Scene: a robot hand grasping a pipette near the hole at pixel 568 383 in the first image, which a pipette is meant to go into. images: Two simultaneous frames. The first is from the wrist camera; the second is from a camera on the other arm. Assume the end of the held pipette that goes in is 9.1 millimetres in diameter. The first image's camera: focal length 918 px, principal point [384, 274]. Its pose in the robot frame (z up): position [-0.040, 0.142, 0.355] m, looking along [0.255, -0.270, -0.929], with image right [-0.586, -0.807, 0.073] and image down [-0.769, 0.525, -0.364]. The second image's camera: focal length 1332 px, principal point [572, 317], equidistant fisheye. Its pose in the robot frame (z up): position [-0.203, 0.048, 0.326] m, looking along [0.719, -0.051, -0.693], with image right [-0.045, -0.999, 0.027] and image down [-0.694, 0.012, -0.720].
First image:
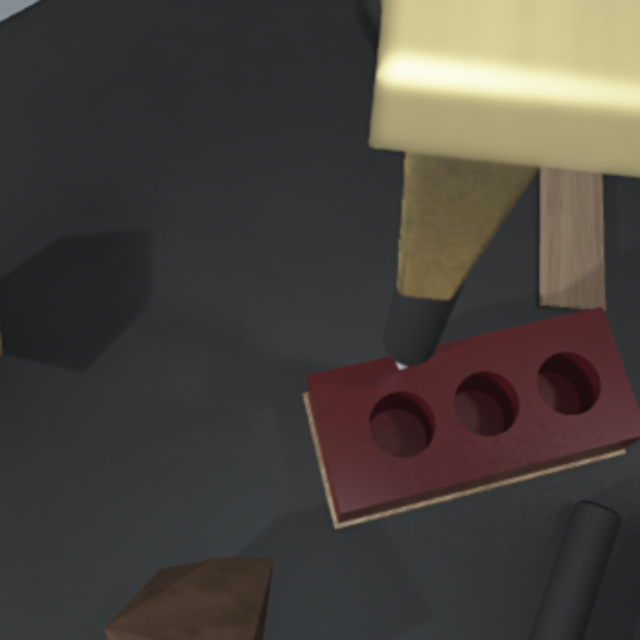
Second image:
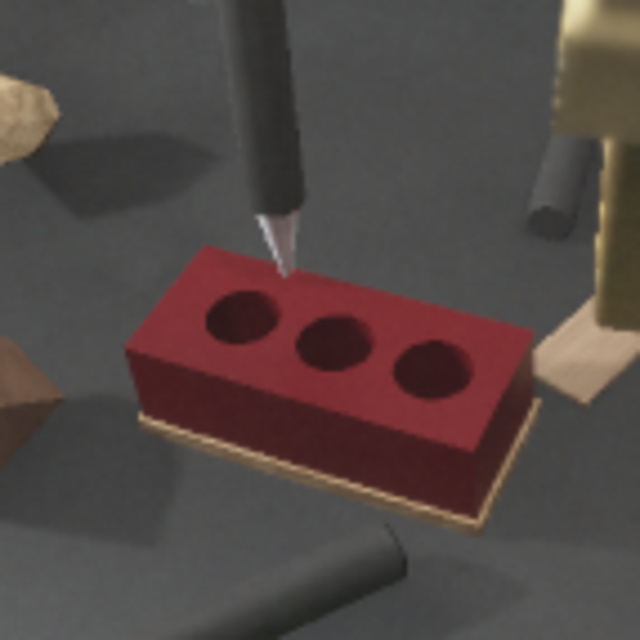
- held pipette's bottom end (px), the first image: [401, 365]
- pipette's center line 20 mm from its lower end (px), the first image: [410, 339]
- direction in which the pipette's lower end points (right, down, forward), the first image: [-0.07, 0.37, 0.93]
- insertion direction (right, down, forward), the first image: [-0.07, 0.36, 0.93]
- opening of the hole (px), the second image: [433, 369]
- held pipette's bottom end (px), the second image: [287, 274]
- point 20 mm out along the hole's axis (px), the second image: [428, 291]
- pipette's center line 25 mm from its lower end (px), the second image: [273, 175]
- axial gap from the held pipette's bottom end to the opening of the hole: 1 mm
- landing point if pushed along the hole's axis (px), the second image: [287, 278]
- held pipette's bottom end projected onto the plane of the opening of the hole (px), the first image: [401, 367]

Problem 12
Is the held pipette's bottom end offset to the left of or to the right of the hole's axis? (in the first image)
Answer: left

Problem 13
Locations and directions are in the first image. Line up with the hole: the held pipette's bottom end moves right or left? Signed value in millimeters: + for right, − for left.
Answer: 40

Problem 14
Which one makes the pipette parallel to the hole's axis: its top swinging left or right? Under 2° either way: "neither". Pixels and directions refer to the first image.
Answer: neither

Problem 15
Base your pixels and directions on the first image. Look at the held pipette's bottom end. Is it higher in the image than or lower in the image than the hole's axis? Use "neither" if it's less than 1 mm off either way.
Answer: higher
